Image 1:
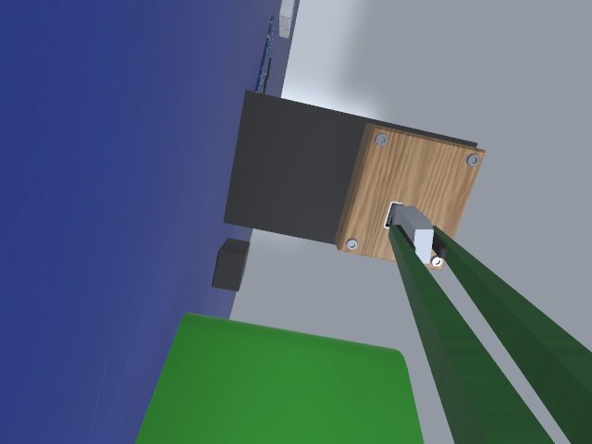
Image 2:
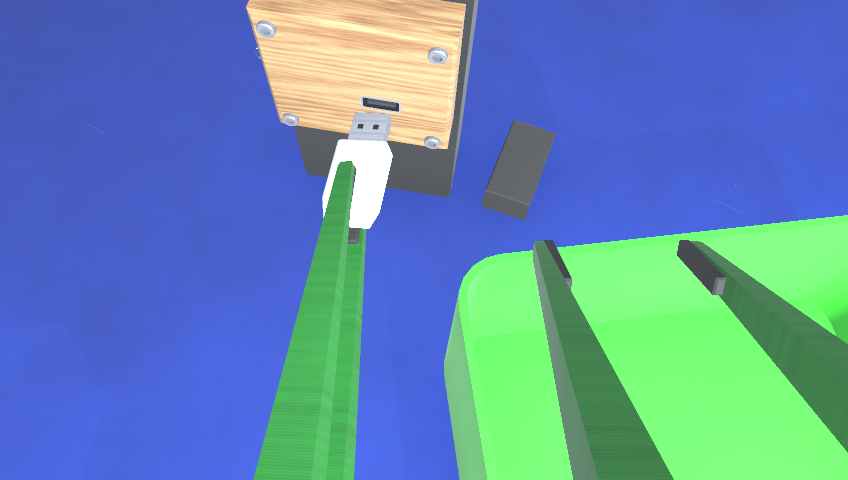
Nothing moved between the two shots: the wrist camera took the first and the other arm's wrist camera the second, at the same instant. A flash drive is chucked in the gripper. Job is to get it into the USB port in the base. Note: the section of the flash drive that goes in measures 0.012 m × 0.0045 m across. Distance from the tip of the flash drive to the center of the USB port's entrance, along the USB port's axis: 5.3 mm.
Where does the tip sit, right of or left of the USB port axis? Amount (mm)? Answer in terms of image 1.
0 mm

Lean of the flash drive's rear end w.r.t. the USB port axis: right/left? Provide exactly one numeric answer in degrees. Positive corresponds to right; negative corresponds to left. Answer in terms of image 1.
-2.2

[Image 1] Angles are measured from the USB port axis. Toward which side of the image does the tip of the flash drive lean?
Right

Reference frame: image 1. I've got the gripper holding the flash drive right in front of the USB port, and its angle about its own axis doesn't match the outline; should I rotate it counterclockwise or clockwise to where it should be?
Rotate it 12.0° clockwise.

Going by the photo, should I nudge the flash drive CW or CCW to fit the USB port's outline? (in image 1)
Nudge it 12.0° CW.

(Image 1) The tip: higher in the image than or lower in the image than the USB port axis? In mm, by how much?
higher, 1 mm
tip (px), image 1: (397, 216)
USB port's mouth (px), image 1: (393, 215)
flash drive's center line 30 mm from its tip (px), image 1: (415, 237)
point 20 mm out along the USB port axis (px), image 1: (405, 229)
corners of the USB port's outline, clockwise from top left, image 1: (392, 202), (401, 204), (394, 228), (384, 226)
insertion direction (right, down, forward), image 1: [-0.02, -0.31, 0.95]
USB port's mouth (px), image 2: (380, 104)
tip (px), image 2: (373, 116)
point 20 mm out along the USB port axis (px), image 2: (368, 153)
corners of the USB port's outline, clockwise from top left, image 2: (362, 97), (398, 102), (398, 111), (363, 106)
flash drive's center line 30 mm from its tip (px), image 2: (353, 195)
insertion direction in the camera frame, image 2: [0.17, -0.88, 0.44]
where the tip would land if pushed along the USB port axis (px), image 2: (376, 103)
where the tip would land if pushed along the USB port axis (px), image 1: (394, 213)
